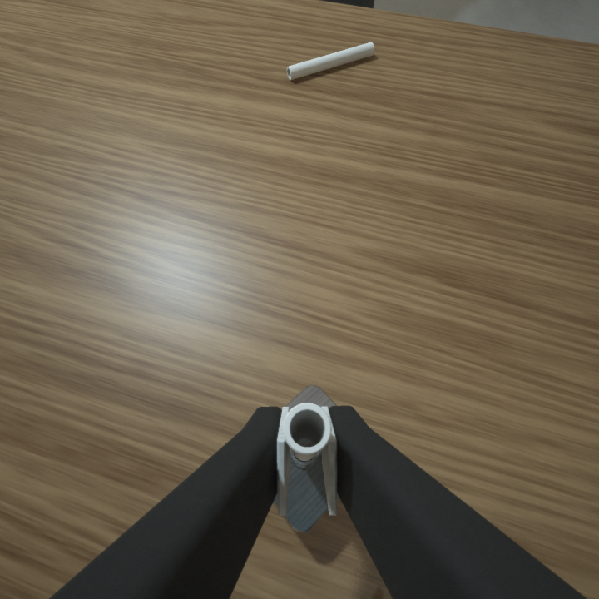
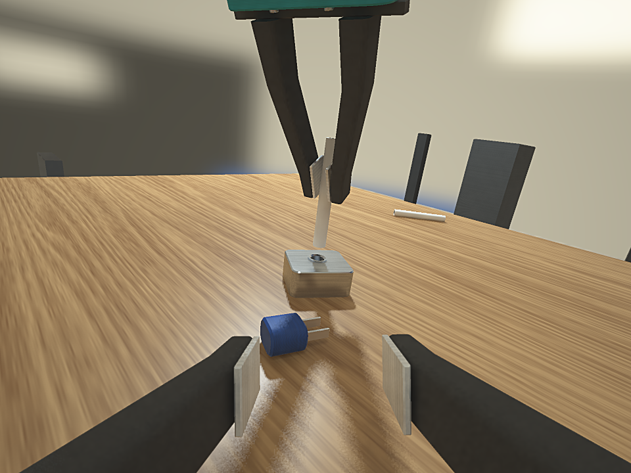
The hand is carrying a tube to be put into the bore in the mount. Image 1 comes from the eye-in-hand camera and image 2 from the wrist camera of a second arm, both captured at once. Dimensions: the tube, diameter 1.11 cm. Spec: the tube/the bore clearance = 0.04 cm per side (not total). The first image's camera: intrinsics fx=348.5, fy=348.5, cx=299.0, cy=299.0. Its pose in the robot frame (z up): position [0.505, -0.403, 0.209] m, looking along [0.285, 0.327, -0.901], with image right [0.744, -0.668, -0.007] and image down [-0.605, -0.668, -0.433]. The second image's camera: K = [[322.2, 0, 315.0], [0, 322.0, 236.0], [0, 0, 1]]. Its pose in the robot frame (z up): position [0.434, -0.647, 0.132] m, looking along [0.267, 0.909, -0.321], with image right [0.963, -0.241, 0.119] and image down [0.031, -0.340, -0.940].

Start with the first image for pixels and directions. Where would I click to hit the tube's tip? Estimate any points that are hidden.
(304, 447)

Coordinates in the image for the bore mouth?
(304, 448)

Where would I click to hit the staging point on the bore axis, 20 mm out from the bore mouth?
(304, 446)

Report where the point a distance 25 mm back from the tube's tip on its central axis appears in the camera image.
(305, 444)

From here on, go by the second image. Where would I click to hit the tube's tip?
(319, 245)

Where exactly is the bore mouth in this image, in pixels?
(317, 257)

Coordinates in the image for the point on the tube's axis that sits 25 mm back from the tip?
(322, 217)

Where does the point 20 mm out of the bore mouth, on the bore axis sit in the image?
(320, 235)

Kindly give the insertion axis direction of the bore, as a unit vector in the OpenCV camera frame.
[-0.12, 0.94, 0.32]

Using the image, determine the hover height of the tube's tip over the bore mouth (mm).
11.2

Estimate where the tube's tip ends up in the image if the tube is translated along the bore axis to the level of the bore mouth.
(317, 257)

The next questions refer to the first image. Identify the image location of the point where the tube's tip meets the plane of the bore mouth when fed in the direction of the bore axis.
(304, 448)
